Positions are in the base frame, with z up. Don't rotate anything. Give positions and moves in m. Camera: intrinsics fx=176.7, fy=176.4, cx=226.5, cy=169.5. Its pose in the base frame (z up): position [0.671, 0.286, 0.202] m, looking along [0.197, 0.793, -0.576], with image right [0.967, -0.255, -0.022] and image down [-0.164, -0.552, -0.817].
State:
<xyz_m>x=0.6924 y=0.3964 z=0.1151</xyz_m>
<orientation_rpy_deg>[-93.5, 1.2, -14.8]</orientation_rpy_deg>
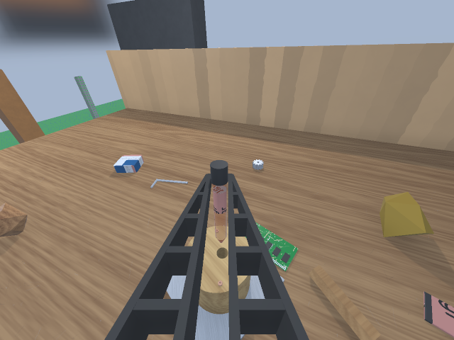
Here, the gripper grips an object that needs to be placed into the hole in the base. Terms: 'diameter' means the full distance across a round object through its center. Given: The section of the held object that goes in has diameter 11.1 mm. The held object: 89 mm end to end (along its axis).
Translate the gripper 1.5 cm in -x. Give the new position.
x=0.6774 y=0.3964 z=0.1151

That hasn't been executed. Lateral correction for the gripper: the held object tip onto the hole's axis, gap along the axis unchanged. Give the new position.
x=0.6933 y=0.3993 z=0.1151
